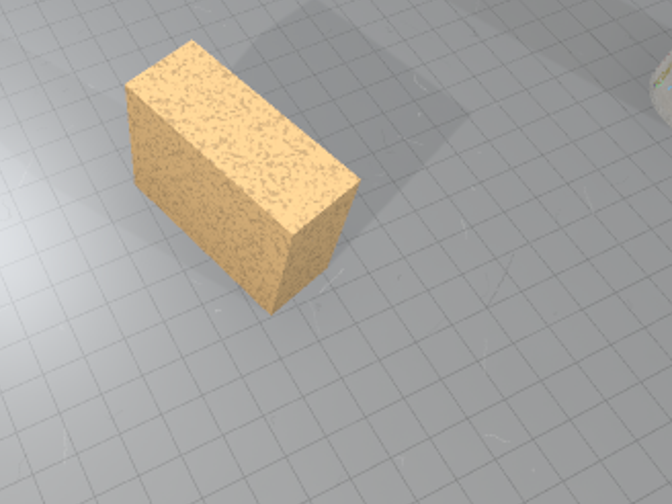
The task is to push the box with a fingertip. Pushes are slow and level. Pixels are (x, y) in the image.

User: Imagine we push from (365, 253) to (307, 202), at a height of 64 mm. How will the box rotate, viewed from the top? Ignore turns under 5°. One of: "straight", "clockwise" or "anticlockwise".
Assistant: straight
